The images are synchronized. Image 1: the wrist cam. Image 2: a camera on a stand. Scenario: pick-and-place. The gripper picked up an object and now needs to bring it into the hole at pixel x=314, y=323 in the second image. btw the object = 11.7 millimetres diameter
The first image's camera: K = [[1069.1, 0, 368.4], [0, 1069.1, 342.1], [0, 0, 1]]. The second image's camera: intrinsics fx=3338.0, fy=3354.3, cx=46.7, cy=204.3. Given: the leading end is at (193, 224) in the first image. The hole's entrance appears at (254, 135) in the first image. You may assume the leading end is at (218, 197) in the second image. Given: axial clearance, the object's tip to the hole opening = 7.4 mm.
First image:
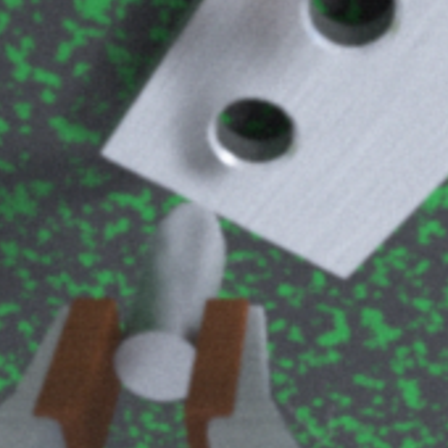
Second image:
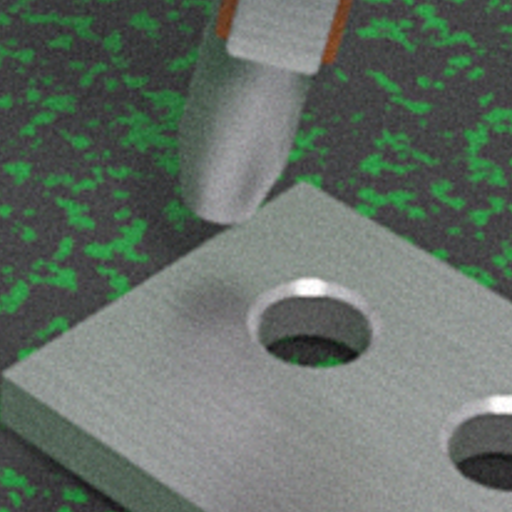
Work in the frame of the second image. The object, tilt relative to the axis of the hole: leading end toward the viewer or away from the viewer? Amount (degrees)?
Away, 1°
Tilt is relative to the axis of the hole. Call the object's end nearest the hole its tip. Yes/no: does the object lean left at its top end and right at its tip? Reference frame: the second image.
no
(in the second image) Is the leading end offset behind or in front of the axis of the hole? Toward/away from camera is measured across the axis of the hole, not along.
Behind
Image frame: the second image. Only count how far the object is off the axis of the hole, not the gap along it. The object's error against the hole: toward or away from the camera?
Away
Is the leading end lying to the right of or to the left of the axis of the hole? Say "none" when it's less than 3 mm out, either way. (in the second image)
Left
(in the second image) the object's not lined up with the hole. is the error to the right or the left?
to the left
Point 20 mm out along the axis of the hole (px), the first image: (242, 224)
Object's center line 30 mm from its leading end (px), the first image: (164, 345)
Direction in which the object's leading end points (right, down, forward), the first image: [0.00, -0.63, 0.78]
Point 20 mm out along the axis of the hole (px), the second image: (326, 170)
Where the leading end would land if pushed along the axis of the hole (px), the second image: (215, 252)
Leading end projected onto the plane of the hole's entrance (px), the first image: (198, 193)
